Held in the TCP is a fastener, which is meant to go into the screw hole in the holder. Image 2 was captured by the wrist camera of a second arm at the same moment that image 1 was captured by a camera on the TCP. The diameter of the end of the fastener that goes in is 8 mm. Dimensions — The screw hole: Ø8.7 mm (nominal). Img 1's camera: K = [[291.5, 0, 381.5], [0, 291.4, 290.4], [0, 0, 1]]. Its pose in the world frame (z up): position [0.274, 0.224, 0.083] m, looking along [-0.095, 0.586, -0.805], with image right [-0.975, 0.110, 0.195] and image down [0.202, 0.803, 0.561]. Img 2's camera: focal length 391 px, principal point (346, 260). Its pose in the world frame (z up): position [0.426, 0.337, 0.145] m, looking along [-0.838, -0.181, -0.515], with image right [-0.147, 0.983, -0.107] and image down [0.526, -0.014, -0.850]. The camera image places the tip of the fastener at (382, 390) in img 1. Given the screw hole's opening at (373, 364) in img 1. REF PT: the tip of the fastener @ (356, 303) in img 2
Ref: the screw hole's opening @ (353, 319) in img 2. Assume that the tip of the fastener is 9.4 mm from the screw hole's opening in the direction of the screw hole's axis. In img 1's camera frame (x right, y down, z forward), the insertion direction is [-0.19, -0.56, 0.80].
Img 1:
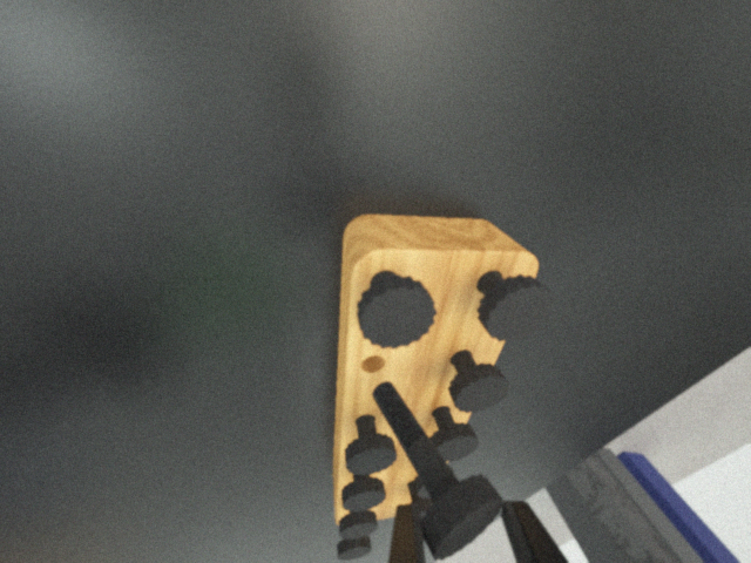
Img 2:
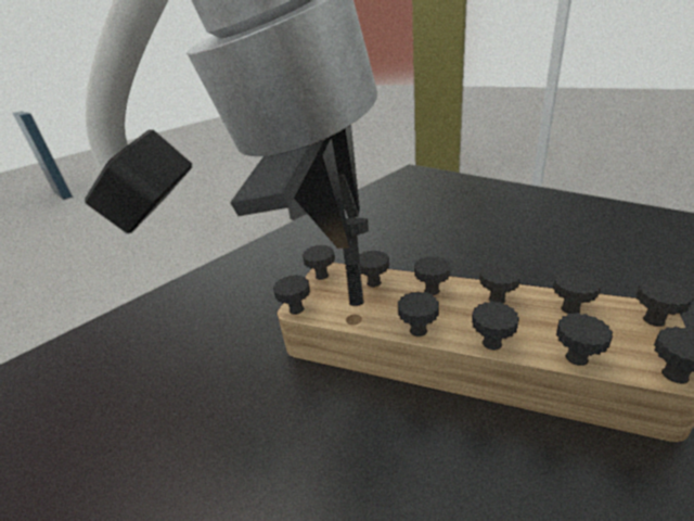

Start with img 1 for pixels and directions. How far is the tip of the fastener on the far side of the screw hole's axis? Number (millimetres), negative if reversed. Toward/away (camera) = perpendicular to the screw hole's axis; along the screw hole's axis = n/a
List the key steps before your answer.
Img 1: tip at (382, 390), screw hole at (373, 364)
Img 2: tip at (356, 303), screw hole at (353, 319)
Let g be the gap along the axis, d the offset away from img 1's camera, and s the offset to the right in img 1
s ≈ 1.1 mm
In img 1 it looks 8.6 mm out along the axis: 0.76 g + 0.65 d = 8.6
In img 2 it looks 2.4 mm across the axis (right is positive): 0.98 d + 0.19 s = 2.4
Solving: g = 9.4 mm, d = 2.2 mm
=> 2.2
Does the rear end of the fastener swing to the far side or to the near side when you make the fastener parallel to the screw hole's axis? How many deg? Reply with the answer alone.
far side, 2°
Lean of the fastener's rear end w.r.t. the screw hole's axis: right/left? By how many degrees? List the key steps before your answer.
Tip at (382, 390)
30 mm back along its center line: (436, 476)
If it were straight, that would be at (406, 492)
The difference has a component of 33.0 px right
At about 4.05 px/mm, that's 33.0 / 4.05 = 8.1 mm
Its rear end leans asin(8.1 / 30) = 16° that way, so its tip points left
=> right, 16°
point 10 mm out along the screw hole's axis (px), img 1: (378, 388)
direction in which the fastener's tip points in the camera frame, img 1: [-0.45, -0.45, 0.77]
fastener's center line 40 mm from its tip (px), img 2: (348, 225)
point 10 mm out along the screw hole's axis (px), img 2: (351, 304)
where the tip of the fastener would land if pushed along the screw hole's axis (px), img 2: (358, 318)
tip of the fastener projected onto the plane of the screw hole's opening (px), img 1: (377, 367)
